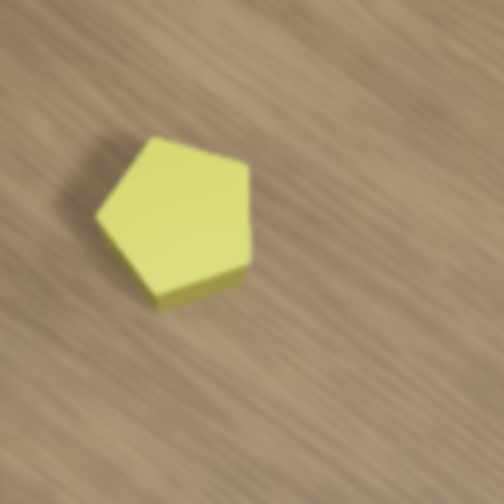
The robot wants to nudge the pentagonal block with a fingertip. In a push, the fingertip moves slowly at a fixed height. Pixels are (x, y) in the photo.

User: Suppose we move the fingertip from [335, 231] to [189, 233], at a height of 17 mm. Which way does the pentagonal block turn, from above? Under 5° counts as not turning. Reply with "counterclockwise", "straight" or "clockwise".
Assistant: straight
